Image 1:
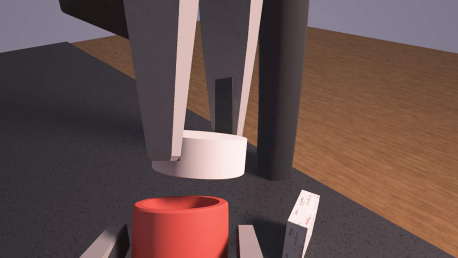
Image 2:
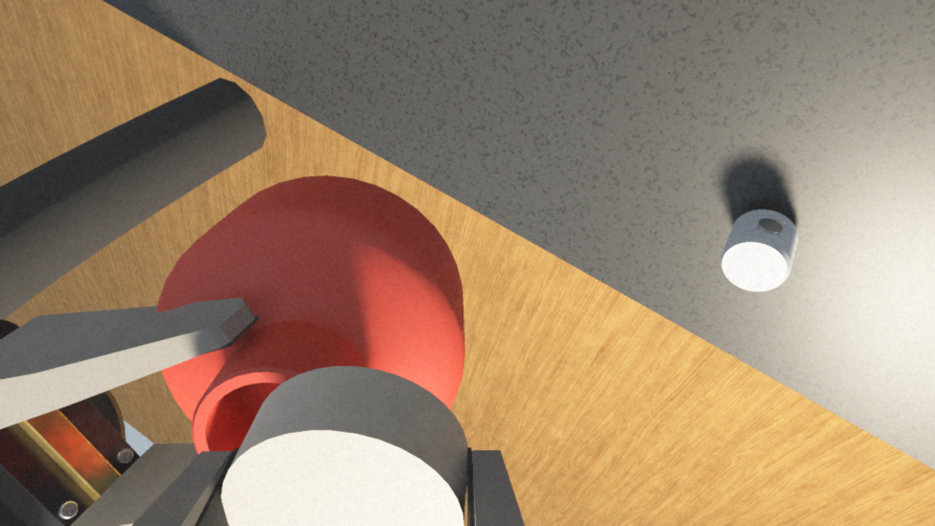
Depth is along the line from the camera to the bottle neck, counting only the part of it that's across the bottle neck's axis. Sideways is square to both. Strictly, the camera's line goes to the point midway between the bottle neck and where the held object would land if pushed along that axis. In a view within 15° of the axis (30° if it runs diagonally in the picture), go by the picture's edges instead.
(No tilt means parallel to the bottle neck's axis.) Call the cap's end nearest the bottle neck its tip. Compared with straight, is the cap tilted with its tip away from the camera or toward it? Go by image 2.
It's tilted with its tip toward the camera.

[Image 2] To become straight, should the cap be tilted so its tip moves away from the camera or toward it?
It should be tilted so its tip moves away from the camera.

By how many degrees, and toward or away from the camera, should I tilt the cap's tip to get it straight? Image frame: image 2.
9.4 degrees, away from the camera.

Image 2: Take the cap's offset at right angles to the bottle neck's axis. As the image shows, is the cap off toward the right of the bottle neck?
Yes

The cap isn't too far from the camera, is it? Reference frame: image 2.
No, it isn't.

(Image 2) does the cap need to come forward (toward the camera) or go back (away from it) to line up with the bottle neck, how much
back, 12 mm
